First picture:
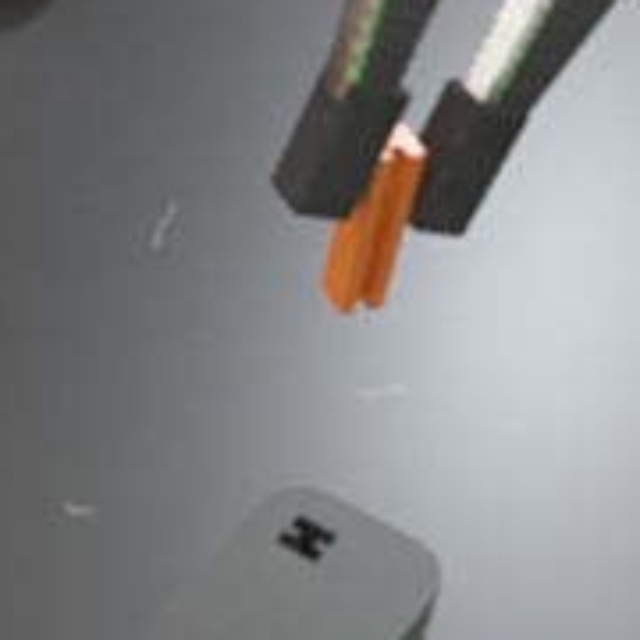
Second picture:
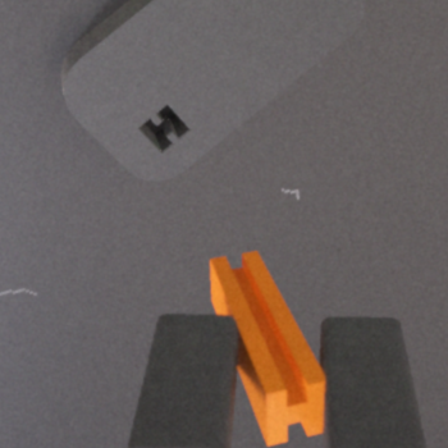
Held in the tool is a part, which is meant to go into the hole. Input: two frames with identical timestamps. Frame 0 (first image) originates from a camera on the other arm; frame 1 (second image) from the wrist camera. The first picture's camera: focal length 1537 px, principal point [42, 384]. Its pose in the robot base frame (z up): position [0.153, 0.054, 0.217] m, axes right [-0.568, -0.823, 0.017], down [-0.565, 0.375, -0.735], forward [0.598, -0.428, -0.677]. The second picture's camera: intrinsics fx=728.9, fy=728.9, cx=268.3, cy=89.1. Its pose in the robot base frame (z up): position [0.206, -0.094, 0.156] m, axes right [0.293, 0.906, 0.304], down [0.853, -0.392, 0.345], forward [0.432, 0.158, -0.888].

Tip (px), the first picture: [351, 296]
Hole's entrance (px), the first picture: [307, 538]
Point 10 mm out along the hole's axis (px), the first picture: [314, 500]
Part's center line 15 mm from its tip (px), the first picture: [370, 220]
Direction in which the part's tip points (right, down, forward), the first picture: [-0.05, 0.71, 0.71]
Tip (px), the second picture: [234, 275]
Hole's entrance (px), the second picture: [164, 128]
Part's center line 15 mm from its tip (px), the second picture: [262, 336]
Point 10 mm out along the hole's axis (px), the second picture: [173, 148]
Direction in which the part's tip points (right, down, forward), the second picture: [-0.29, -0.30, 0.91]
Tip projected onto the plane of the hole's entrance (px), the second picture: [167, 130]
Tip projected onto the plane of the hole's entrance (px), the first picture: [303, 537]
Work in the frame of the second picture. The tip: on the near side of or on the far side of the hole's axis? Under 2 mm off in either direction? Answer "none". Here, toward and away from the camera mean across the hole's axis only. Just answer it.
none
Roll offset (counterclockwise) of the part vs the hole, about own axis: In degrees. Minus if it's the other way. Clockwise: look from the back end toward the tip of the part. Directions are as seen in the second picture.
-35
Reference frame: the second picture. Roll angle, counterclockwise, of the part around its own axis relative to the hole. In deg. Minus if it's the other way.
-35
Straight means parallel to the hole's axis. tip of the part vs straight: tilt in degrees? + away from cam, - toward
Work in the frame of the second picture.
+3°
